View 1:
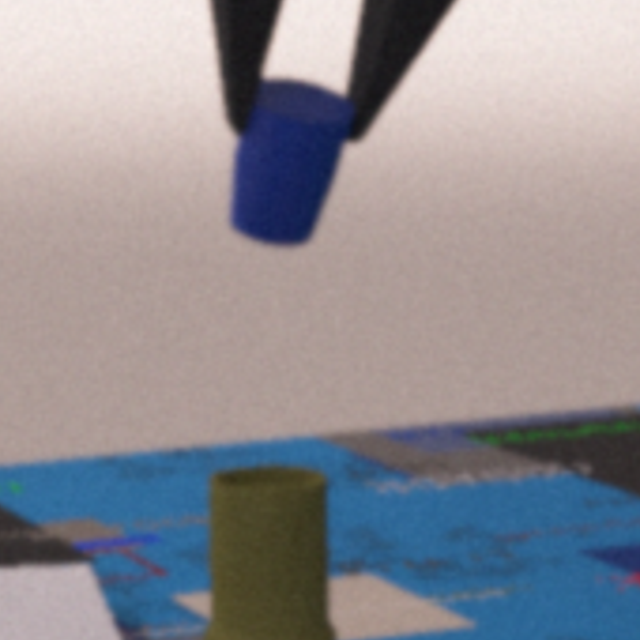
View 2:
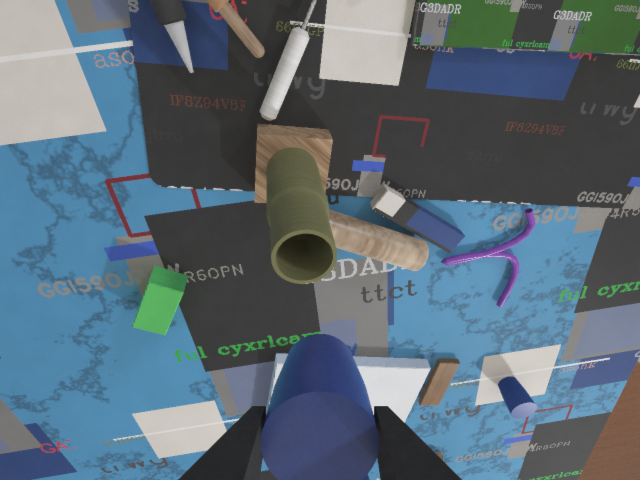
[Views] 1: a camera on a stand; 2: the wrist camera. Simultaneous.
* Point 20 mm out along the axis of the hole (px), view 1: [265, 381]
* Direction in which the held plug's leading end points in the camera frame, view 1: [-0.16, 0.90, 0.40]
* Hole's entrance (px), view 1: [267, 477]
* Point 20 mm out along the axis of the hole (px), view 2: [309, 293]
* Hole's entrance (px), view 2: [304, 257]
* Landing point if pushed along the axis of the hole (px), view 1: [274, 480]
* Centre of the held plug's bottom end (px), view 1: [270, 227]
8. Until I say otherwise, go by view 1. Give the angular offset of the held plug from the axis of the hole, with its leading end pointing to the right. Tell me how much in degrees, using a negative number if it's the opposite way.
-12
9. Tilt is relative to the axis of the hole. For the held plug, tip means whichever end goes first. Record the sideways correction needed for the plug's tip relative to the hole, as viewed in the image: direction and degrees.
Right, 12°
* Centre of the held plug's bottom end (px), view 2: [320, 364]
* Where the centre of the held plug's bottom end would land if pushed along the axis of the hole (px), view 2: [303, 249]
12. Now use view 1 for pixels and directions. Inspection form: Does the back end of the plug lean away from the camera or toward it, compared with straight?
The back end leans 17° toward the camera.
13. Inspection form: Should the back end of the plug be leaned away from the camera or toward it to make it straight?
The back end should be leaned 17° away from the camera.
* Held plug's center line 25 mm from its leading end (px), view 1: [296, 115]
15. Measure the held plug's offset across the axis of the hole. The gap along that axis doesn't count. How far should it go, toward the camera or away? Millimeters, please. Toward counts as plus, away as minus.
-3.4 mm
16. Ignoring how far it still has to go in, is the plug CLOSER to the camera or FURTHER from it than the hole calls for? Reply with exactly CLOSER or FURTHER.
CLOSER
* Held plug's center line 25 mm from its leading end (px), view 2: [320, 431]
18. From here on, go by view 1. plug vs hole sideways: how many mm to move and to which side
1.5 mm, left
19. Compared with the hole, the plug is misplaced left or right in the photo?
Right
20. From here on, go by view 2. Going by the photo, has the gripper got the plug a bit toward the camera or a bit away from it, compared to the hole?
A bit toward the camera, 3.7 mm.
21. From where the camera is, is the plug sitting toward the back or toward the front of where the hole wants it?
front
